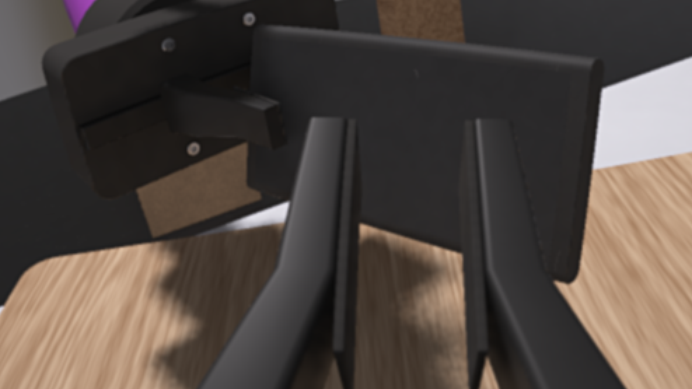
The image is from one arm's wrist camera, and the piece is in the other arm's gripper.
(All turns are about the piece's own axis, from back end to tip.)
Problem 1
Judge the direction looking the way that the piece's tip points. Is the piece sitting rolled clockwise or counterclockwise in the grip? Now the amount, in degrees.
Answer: Counterclockwise, 18 degrees
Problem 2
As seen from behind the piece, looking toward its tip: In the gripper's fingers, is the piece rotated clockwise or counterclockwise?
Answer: Counterclockwise
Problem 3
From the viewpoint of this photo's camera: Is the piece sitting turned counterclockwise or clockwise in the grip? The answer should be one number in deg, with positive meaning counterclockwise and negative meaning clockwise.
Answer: -18
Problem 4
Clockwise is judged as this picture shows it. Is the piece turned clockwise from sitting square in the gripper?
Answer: Yes
